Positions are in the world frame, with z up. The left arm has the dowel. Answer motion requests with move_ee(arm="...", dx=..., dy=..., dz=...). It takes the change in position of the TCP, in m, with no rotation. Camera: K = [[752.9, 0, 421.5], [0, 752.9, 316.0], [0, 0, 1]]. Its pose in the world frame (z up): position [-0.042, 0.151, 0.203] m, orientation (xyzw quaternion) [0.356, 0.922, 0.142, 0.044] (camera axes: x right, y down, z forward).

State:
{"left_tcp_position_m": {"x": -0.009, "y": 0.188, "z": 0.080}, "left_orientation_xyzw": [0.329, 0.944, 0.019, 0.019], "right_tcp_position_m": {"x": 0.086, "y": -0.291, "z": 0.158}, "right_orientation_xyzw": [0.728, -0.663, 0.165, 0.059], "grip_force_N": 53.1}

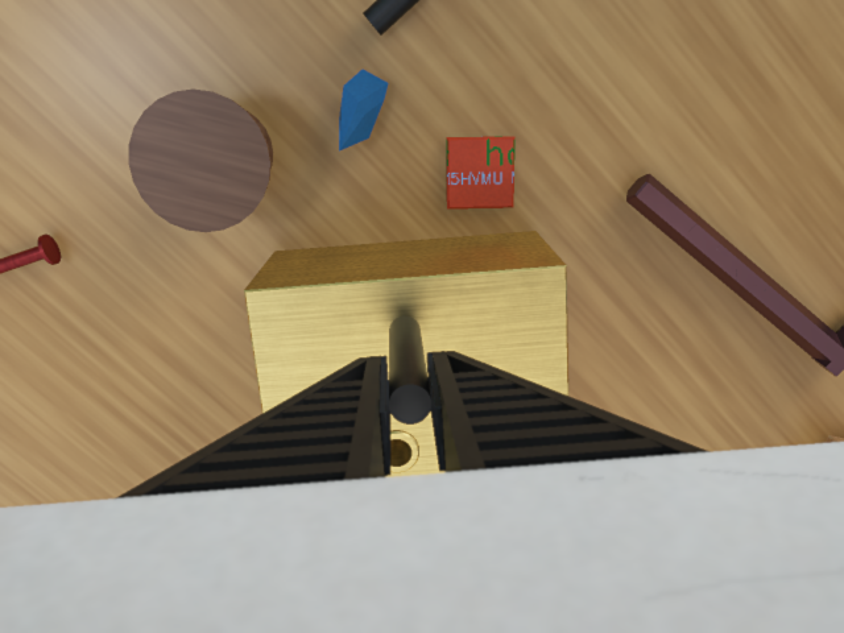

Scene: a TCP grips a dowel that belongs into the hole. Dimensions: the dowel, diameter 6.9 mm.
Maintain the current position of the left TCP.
move_ee(arm="left", dx=0.000, dy=0.000, dz=0.000)
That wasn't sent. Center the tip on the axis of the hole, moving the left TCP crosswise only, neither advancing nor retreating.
move_ee(arm="left", dx=0.022, dy=0.022, dz=0.000)
